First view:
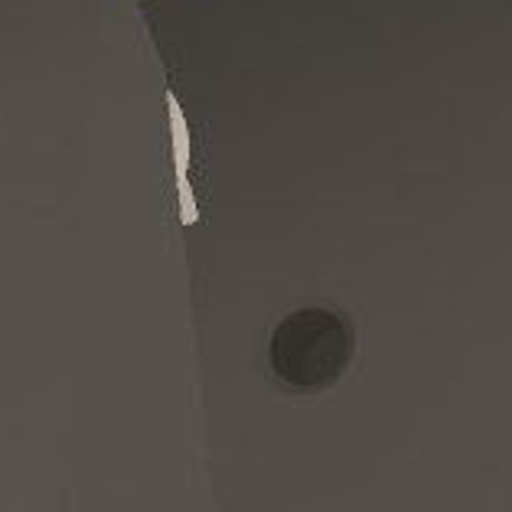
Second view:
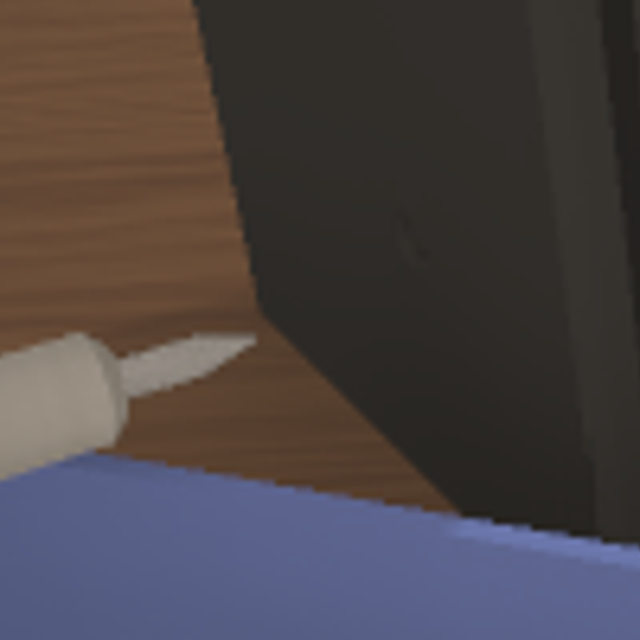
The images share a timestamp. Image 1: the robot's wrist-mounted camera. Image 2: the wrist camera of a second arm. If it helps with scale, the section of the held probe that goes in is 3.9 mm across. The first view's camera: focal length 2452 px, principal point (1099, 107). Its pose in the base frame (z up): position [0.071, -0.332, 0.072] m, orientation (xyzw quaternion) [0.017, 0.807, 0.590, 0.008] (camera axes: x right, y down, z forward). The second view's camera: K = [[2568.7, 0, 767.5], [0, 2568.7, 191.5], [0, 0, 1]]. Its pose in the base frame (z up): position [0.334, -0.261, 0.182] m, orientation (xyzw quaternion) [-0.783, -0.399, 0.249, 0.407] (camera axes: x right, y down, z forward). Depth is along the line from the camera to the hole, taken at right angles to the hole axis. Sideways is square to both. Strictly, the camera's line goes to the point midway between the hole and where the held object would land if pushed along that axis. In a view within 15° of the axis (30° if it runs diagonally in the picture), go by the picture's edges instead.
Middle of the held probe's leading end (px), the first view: (193, 217)
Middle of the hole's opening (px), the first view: (304, 343)
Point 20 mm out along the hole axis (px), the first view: (172, 270)
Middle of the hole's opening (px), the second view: (408, 240)
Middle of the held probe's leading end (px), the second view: (256, 338)
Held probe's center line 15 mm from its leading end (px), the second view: (110, 383)
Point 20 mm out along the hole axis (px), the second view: (231, 315)
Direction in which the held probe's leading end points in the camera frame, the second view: [0.85, -0.27, 0.45]
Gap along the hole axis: 18.0 mm
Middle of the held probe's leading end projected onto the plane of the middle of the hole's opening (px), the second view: (414, 269)
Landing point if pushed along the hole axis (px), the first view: (308, 288)

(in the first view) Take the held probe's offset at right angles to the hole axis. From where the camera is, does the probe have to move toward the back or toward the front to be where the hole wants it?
front

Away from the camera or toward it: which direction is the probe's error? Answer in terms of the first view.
Away from the camera.

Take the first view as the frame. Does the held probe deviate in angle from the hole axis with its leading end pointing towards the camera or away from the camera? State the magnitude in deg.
Hard to tell from this view: probably between 16.0 degrees towards and 14.0 degrees away. I'd look again from closer, or from another side.

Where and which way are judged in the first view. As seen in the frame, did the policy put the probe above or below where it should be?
Above

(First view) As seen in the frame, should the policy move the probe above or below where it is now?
Below

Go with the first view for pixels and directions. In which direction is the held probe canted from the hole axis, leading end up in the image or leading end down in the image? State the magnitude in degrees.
Can't tell exactly from this view: somewhere between 27.0 degrees up and 2.0 degrees down. A closer look or another angle would help.

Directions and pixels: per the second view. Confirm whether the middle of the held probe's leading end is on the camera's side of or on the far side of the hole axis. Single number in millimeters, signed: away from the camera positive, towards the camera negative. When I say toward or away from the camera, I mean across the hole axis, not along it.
2.1

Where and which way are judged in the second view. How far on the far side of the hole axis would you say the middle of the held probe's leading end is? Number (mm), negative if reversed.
2.1
